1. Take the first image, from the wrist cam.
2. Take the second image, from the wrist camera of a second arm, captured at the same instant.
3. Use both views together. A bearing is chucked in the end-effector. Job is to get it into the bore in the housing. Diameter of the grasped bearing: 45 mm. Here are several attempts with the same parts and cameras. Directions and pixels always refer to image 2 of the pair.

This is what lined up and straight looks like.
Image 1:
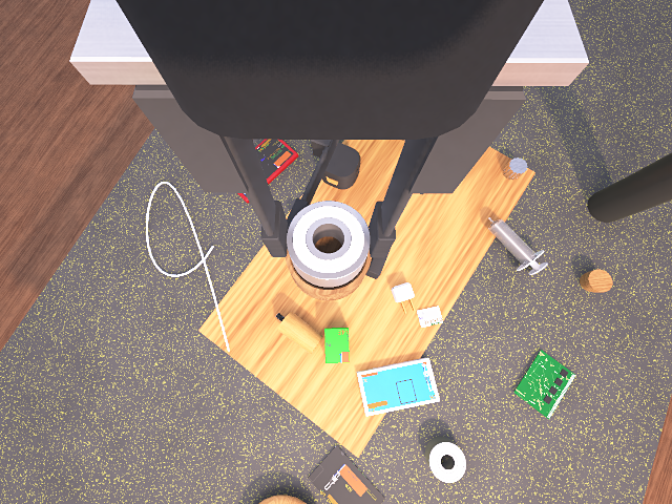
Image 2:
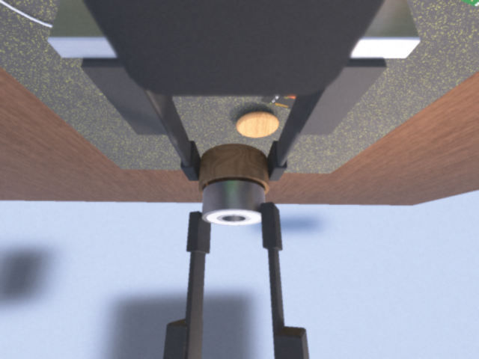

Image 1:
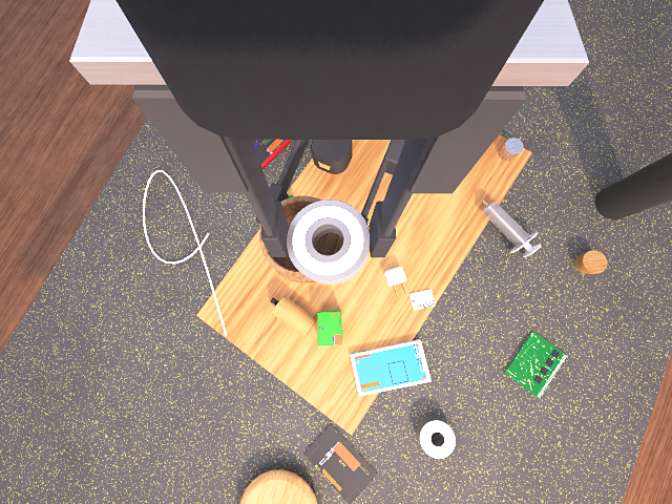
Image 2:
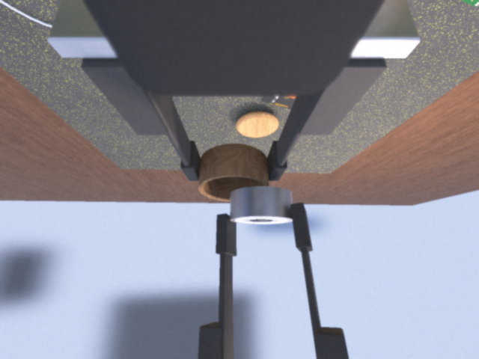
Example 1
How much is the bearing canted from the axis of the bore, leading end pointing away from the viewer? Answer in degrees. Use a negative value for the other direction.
-7

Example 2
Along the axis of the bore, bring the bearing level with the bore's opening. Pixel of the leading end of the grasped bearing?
[260, 190]

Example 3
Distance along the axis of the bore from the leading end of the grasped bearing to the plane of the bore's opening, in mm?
2.9 mm

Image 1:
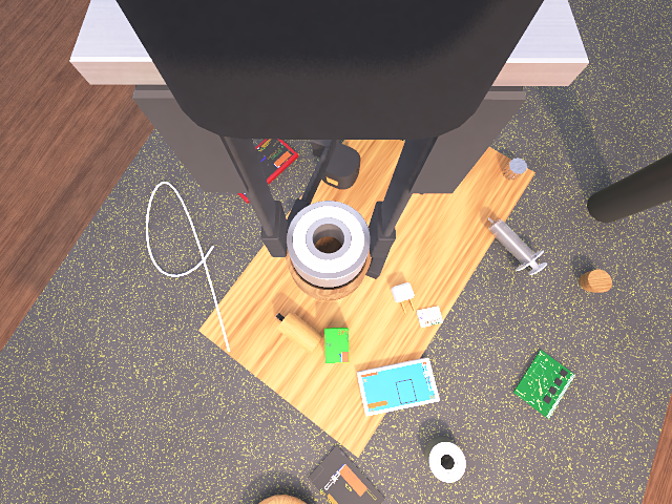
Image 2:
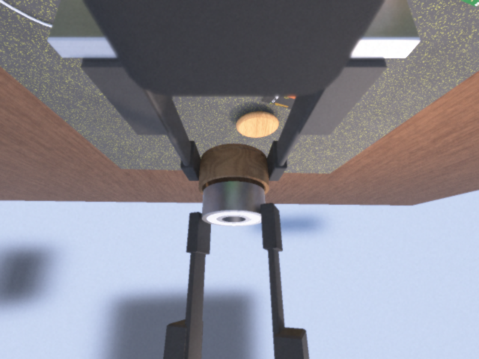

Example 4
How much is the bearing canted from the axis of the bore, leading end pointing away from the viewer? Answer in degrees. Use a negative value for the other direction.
0

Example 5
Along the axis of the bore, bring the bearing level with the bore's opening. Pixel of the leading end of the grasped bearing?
[233, 190]

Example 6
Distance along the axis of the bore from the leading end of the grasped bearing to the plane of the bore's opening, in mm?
2.7 mm

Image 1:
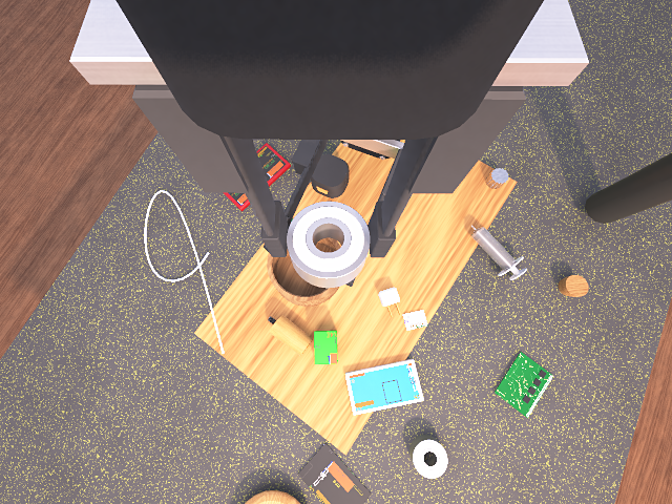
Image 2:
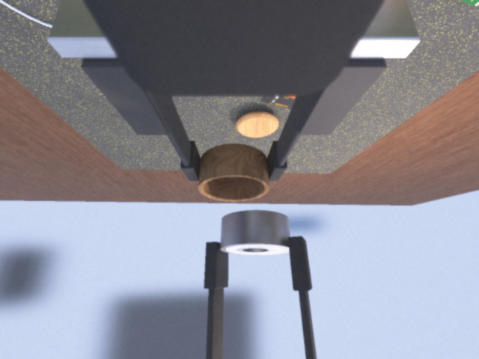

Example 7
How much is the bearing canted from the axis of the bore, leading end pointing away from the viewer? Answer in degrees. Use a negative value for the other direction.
2

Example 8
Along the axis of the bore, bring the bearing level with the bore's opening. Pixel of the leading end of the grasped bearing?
[253, 187]

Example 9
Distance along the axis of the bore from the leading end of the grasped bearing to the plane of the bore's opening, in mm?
24.2 mm
